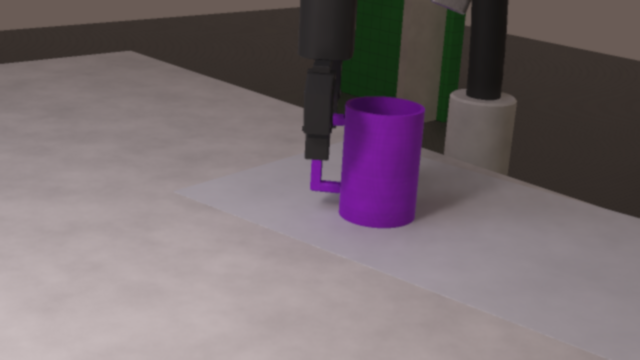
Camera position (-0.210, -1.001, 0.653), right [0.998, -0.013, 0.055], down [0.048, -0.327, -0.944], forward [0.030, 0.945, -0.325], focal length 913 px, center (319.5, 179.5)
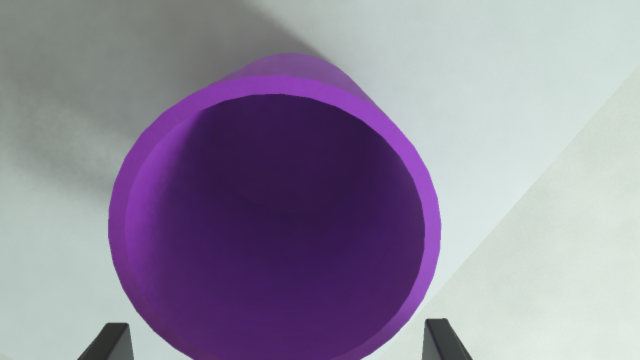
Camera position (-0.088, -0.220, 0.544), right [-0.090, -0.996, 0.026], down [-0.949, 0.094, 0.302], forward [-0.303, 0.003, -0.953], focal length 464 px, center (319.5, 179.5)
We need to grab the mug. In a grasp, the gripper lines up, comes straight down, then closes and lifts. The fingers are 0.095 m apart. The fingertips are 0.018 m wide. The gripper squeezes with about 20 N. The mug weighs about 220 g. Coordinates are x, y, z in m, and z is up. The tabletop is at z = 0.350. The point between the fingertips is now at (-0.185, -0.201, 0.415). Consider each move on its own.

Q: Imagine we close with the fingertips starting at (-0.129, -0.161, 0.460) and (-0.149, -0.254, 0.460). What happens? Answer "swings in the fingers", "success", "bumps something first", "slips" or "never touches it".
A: never touches it

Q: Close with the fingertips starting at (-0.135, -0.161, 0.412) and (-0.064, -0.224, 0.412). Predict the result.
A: It slips out as the fingers close.

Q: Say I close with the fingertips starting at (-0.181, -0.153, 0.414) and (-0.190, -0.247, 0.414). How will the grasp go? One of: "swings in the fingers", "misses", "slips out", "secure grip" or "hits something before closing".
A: secure grip

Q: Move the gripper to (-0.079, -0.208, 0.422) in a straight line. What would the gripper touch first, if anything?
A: Nothing

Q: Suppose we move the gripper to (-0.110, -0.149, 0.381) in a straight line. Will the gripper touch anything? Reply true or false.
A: true

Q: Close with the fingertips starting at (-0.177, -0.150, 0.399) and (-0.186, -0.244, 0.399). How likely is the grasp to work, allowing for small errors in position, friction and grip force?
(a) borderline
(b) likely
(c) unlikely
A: b

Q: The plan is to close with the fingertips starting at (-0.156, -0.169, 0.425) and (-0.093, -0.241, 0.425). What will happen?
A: It's held firmly, and lifts cleanly.

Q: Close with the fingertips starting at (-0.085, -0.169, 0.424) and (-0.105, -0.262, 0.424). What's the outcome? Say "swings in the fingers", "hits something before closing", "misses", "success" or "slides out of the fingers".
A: slides out of the fingers

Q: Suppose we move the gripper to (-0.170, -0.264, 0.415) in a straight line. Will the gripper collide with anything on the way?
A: Yes.

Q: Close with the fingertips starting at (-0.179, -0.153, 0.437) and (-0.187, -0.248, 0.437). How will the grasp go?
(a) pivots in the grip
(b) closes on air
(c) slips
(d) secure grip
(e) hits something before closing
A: d

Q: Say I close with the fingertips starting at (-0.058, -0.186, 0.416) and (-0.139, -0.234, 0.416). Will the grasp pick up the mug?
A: No.

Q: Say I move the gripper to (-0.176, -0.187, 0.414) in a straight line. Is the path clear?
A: Yes.

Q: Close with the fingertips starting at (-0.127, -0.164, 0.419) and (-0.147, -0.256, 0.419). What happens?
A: It's held firmly, and lifts cleanly.

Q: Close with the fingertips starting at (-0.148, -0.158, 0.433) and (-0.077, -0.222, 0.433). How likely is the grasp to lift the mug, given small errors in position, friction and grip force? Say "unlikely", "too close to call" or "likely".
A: too close to call

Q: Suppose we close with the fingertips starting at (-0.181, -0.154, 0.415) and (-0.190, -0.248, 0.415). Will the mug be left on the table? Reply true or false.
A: false

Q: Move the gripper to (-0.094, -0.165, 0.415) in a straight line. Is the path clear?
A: No.
